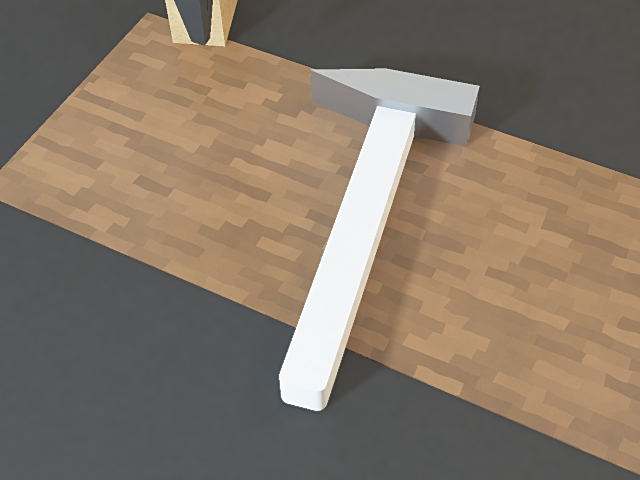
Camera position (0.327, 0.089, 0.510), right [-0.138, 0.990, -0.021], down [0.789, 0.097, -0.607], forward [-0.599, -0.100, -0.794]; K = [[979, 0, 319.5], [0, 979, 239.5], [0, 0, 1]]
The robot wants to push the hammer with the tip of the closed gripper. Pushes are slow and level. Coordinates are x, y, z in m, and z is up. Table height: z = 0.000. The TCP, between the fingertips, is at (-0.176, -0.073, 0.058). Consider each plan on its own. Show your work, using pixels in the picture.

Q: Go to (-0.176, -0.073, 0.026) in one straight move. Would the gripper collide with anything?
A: Path of the gripper's tip: (200, 41) to (206, 75)
Height above the table: 0.058 m to 0.026 m
Nothing is in the way.
Answer: No

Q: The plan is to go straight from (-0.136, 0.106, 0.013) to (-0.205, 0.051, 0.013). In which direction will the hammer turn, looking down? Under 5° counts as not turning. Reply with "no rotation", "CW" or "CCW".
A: Center of mass: (401, 118)
Path: (452, 149) to (382, 73)
Looking along the push, its line passes 0.014 m right of the center of mass.
Pushing on the right turns it counterclockwise.
Answer: CCW
